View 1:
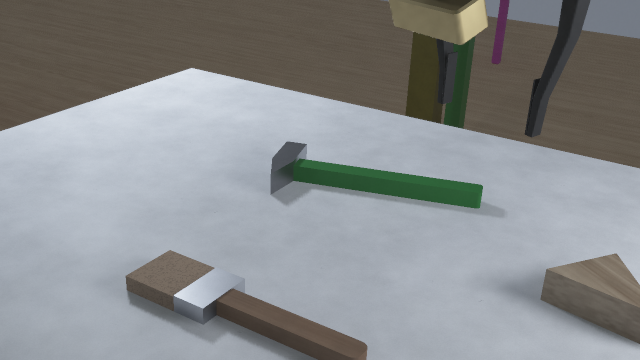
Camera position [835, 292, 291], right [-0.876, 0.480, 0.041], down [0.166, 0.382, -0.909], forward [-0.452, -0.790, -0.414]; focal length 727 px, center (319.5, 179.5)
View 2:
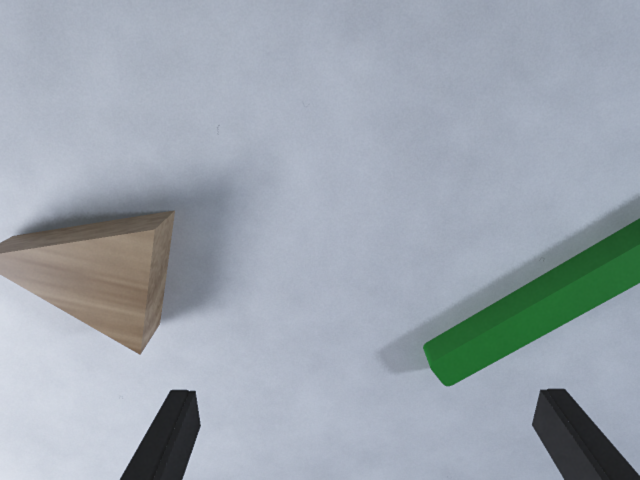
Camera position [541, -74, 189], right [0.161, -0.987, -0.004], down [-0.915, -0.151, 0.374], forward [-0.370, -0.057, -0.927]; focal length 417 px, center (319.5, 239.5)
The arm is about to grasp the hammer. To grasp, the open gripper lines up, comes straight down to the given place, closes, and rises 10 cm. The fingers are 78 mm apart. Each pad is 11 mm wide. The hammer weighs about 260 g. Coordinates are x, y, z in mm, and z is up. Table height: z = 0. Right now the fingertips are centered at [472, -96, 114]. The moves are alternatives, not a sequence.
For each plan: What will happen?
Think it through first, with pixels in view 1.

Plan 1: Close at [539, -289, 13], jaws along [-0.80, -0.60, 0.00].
Open fingertips: [269, 176] and [305, 148]
Their height above the table: 13 mm
Way in: a finger hits the hammer at [273, 169].
Answer: A finger hits the hammer on the way in.

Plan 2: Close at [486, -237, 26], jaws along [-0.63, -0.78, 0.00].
Open fingertips: [357, 176] and [367, 145]
Their height above the table: 26 mm
Way in: clear.
Between the pads: nothing. They close 11 mm short of it.
Answer: The fingers miss it, and close on air.

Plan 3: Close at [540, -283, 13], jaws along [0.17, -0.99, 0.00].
Open fingertips: [266, 151] and [314, 178]
Their height above the table: 13 mm
Way in: clear.
The fingers overlap it by 8 mm from their tips.
Width at the pads: 43 mm
Once gripped, the pads press on it about 15° from head-on.
Weight: about 260 g
Center of mass: [298, 166], 9 mm horizontally from the middle of where it's gripped
The pads can hold that.
Answer: It's held firmly, and lifts cleanly.
